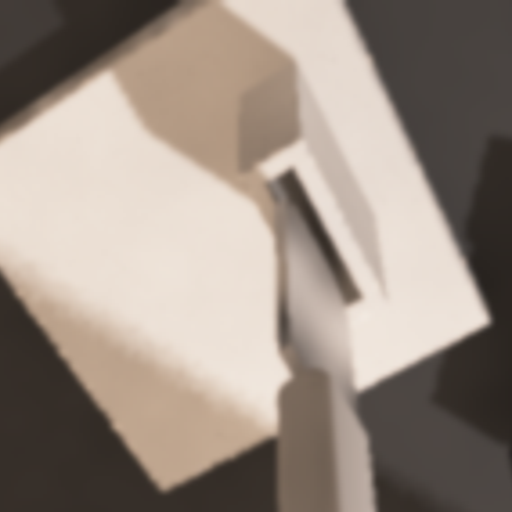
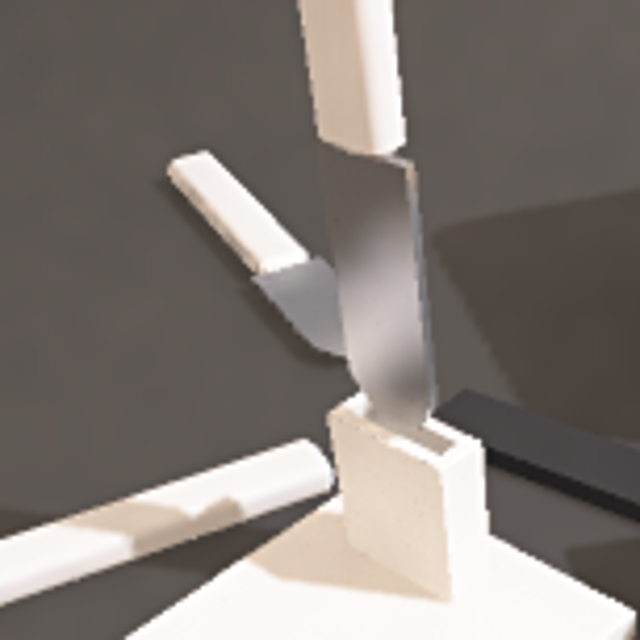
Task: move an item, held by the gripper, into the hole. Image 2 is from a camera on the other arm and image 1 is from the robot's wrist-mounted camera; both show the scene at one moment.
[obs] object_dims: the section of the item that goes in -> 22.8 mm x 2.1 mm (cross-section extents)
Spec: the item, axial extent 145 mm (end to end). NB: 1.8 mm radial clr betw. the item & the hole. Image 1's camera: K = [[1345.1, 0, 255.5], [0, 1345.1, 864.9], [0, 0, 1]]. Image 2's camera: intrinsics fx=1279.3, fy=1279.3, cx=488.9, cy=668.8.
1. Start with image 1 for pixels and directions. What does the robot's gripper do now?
It's lined up and straight, so slide it straight in.
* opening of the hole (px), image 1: [315, 242]
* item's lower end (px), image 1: [311, 241]
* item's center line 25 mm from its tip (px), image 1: [315, 311]
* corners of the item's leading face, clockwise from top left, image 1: [290, 210], [296, 206], [331, 271], [326, 274]
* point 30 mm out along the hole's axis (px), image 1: [322, 327]
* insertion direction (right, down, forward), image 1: [0.00, -0.75, 0.66]
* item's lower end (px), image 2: [397, 419]
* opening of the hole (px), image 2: [402, 426]
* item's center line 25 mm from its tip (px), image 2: [383, 308]
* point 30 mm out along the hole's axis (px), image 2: [387, 293]
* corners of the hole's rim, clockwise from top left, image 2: [348, 410], [367, 398], [459, 443], [440, 456]
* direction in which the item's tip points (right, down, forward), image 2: [0.05, 0.70, 0.71]
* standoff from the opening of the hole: 1.5 mm
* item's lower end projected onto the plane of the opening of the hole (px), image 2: [397, 425]
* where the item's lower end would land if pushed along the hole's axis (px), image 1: [311, 237]
